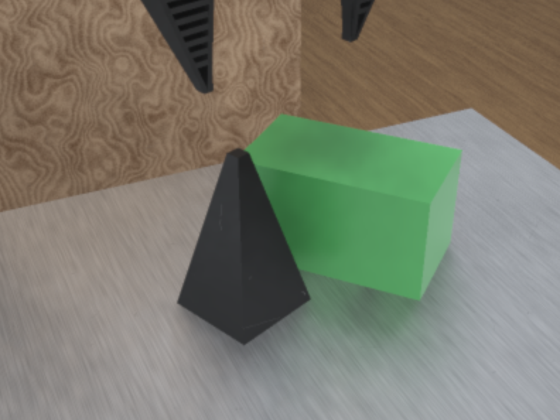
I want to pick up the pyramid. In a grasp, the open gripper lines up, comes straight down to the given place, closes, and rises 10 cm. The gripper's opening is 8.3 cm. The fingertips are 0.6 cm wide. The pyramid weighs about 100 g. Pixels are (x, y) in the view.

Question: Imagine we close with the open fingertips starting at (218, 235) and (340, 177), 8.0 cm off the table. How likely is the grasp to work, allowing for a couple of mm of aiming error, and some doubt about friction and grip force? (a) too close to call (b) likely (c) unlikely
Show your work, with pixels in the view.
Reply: Way in: clear.
Between the pads: nothing. They close 2.0 cm to the side of it.
Answer: c
